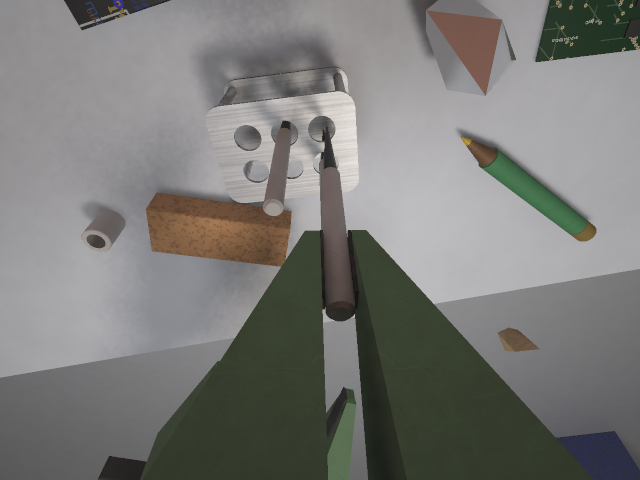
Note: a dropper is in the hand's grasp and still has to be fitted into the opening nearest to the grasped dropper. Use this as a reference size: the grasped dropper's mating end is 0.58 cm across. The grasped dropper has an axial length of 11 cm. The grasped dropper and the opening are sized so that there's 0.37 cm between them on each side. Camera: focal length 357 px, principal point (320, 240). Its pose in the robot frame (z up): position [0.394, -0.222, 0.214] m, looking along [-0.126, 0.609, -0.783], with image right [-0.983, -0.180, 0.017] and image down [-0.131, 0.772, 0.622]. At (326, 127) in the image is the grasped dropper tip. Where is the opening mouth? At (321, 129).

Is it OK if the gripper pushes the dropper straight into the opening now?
Yes. It's lined up and straight, so slide it straight in.
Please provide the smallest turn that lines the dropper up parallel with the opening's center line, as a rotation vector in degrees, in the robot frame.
[1, 0, 0]
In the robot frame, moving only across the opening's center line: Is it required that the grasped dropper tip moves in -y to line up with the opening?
no
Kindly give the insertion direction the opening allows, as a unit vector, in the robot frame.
[0.00, 0.00, -1.00]
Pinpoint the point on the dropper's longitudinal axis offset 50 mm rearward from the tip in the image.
(330, 181)
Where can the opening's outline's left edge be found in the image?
(308, 130)
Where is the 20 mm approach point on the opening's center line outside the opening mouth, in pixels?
(322, 146)
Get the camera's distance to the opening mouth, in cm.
17.9 cm
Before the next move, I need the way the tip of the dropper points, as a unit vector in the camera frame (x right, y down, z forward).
[-0.01, -0.63, 0.78]
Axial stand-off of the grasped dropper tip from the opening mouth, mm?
3.9 mm
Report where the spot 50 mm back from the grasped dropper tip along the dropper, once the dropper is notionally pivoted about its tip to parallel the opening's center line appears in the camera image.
(331, 180)
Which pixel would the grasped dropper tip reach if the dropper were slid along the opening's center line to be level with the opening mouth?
(326, 124)
